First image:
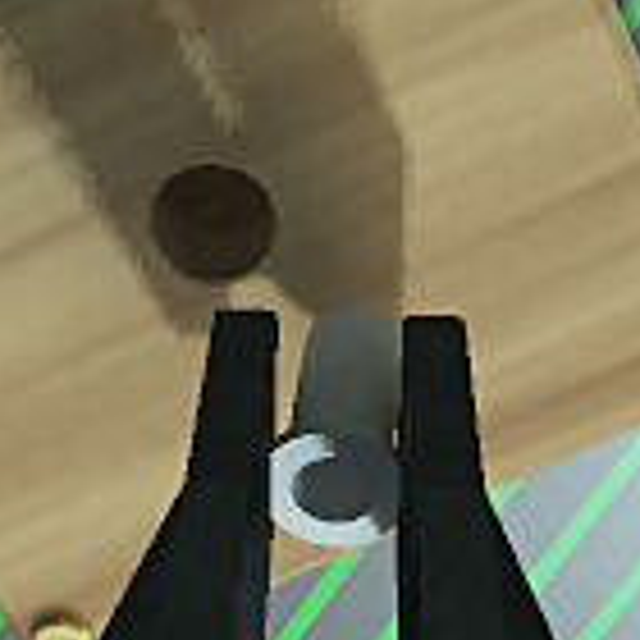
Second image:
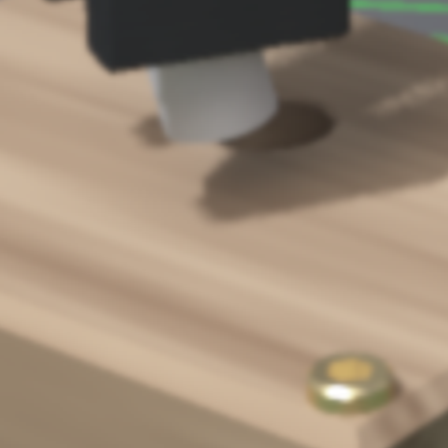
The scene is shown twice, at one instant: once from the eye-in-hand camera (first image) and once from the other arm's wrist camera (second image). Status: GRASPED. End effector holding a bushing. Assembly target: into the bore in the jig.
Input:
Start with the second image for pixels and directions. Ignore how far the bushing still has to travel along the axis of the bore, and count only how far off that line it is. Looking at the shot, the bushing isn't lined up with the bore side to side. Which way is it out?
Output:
Left
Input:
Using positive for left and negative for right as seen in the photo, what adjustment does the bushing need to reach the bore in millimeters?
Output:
-4 mm
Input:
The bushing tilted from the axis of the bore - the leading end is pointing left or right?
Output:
right
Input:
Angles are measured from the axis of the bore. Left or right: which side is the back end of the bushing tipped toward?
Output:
Left
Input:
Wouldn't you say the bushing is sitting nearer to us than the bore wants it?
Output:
Yes
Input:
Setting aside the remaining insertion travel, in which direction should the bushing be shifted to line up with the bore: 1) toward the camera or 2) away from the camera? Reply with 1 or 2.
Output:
2
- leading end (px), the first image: (355, 348)
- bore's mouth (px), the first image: (213, 225)
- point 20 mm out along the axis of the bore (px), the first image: (196, 306)
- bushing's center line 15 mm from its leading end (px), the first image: (340, 445)
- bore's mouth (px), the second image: (267, 121)
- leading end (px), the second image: (221, 117)
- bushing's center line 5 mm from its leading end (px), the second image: (207, 66)
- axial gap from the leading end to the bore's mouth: 8 mm
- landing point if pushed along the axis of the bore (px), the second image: (224, 199)
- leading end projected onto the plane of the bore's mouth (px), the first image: (355, 316)
